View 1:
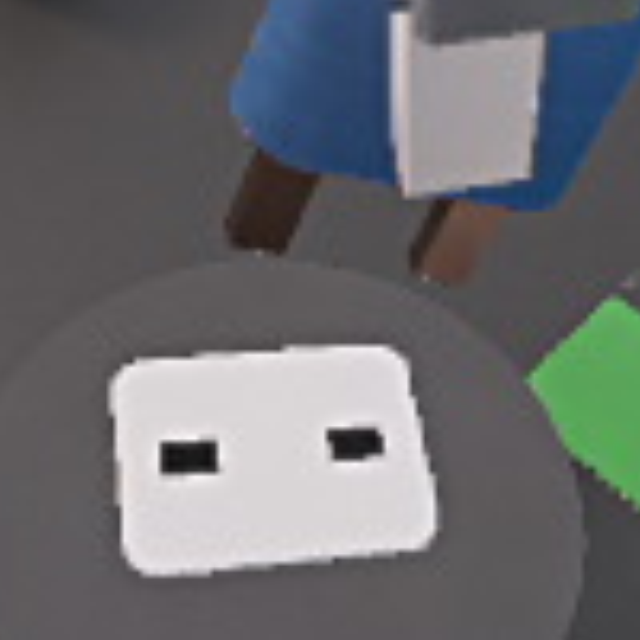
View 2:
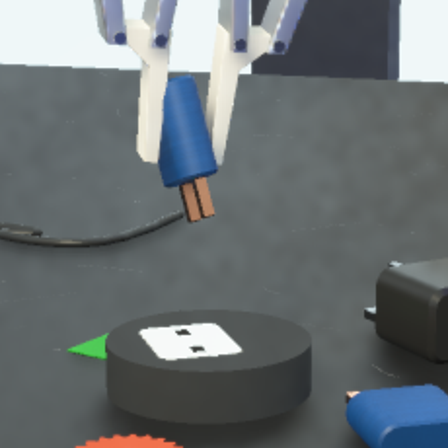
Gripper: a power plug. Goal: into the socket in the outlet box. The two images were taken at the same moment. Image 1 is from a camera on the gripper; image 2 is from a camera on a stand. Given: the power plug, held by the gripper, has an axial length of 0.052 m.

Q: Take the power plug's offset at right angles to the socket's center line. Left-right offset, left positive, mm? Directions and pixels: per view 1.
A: -5 mm
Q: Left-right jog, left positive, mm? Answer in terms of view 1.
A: 5 mm
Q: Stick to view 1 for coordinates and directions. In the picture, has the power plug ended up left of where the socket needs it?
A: No
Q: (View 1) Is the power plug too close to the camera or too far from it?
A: Too close
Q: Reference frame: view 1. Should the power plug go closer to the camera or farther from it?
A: Farther
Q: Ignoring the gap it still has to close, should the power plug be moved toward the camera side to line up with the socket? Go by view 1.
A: No
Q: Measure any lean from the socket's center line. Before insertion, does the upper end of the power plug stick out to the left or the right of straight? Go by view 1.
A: right
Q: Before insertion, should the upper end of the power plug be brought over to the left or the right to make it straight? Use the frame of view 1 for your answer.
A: left
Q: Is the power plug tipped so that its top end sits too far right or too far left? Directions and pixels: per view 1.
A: right
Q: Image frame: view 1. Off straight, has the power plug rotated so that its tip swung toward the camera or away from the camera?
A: Toward the camera
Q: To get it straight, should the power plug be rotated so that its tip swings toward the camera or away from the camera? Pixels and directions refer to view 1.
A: Away from the camera
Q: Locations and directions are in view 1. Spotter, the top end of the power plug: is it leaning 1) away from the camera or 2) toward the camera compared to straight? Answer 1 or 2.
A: 1
